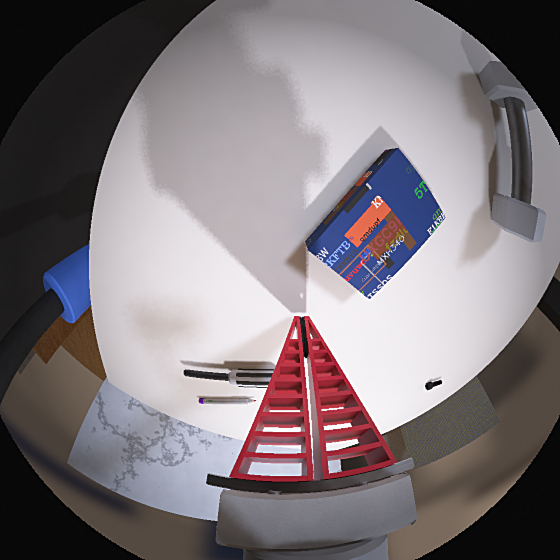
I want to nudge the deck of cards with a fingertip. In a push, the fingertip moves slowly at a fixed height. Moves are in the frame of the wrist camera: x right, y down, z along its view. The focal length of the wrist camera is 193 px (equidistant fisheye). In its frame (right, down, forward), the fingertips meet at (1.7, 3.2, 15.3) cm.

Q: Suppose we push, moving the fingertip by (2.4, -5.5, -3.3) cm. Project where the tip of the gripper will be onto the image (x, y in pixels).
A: (343, 243)

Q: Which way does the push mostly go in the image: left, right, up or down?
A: up

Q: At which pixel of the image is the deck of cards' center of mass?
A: (381, 226)

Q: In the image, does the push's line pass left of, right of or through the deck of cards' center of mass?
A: Left of it

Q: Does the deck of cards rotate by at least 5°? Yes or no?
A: Yes
